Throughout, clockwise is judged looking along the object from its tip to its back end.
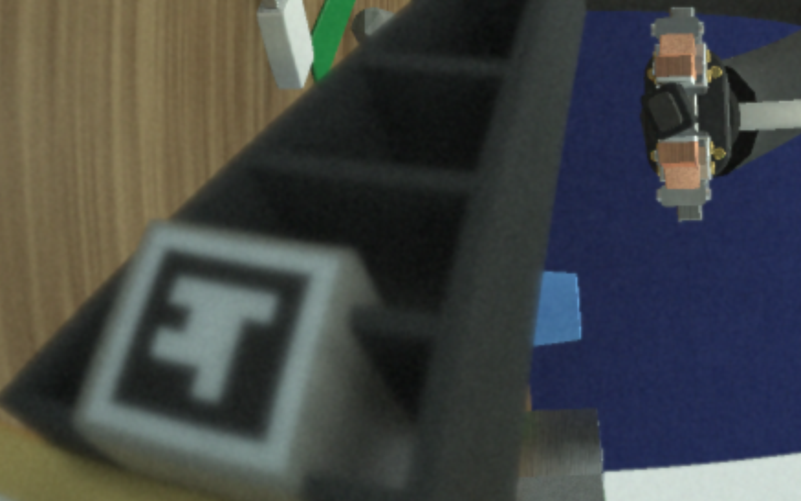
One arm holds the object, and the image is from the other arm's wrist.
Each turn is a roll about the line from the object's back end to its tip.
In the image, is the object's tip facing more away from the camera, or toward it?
toward
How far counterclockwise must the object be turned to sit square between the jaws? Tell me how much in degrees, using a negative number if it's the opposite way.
-23
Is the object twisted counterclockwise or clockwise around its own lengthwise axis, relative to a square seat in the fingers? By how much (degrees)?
23° counterclockwise
